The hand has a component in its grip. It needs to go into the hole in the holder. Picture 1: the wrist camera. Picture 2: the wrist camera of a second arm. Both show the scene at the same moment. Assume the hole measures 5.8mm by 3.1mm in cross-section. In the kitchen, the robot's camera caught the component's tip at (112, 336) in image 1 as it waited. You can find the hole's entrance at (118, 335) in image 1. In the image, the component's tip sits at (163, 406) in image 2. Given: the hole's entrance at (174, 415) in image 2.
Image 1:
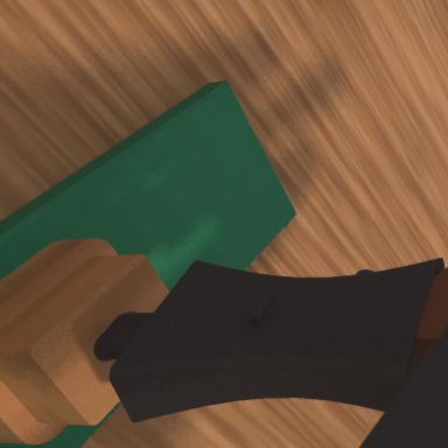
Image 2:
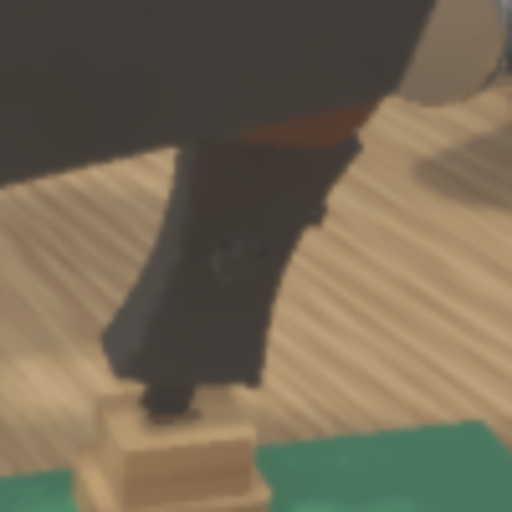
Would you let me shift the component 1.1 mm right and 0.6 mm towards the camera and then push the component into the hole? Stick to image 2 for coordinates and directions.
Not yet. Tilt the component's rear end 14 degrees left and 7 degrees away from the camera, pivoting on its leading end. Then make that move, and guide it straight in.
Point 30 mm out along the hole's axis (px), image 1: (361, 334)
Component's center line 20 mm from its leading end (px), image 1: (302, 334)
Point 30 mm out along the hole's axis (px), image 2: (193, 134)
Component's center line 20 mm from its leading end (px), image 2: (224, 244)
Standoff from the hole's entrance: 0.7 mm
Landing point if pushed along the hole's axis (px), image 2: (163, 412)
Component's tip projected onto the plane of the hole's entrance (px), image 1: (107, 336)
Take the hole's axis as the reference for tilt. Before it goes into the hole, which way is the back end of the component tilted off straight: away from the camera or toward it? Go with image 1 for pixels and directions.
The back end is tilted 15° away from the camera.
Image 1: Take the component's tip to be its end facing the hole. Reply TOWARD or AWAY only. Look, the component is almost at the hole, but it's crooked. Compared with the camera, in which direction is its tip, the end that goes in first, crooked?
TOWARD
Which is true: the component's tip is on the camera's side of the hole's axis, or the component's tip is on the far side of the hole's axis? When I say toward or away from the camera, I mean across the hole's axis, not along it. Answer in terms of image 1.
Camera's side
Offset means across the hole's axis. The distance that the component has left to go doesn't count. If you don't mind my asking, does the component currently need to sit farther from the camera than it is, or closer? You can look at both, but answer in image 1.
farther
